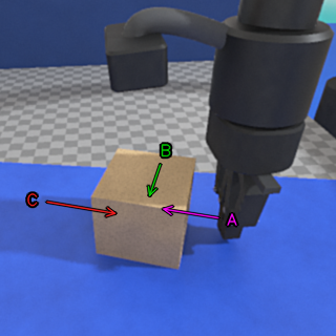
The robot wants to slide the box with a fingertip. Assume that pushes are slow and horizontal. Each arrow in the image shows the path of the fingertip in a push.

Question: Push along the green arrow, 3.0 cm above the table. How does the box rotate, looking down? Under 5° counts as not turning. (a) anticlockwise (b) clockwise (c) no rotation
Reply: c
